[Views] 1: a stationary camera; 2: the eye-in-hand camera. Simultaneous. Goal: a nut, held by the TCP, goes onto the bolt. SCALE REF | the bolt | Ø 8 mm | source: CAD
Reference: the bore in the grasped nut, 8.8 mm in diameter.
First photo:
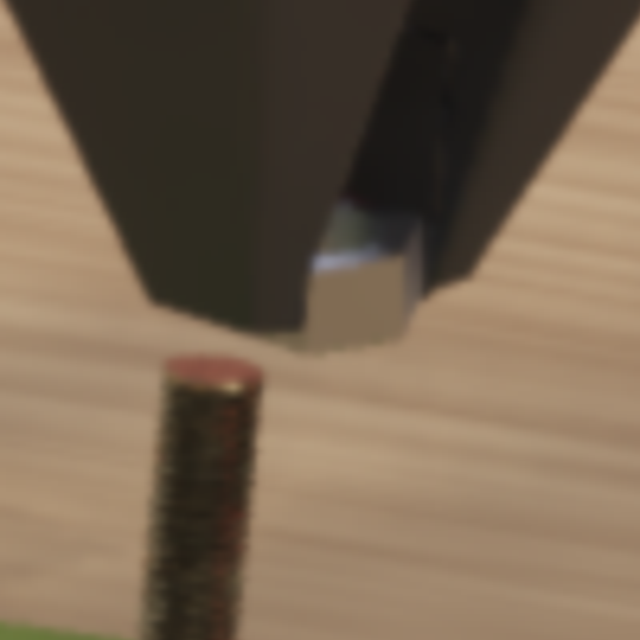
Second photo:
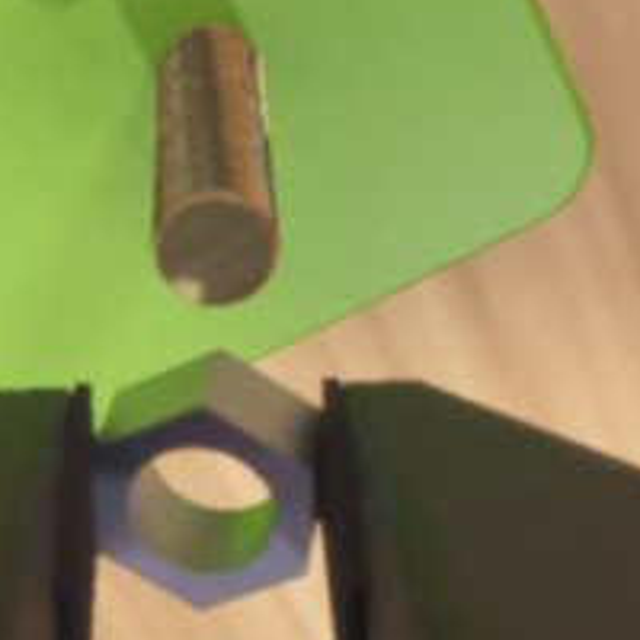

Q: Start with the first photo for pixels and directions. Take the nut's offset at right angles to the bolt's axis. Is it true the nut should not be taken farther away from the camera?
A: No
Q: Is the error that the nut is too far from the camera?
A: No
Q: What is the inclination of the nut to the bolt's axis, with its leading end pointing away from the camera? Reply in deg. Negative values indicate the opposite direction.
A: 8.2
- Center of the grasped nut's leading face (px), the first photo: [326, 316]
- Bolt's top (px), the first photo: [213, 368]
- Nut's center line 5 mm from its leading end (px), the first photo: [325, 253]
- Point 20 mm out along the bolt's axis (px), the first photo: [238, 110]
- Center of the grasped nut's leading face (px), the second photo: [220, 450]
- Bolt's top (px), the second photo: [216, 253]
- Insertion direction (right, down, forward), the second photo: [0.00, -0.59, 0.81]
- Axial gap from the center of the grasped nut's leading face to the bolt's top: 6.7 mm
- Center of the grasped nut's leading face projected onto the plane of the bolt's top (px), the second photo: [218, 394]
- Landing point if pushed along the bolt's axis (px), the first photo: [317, 402]
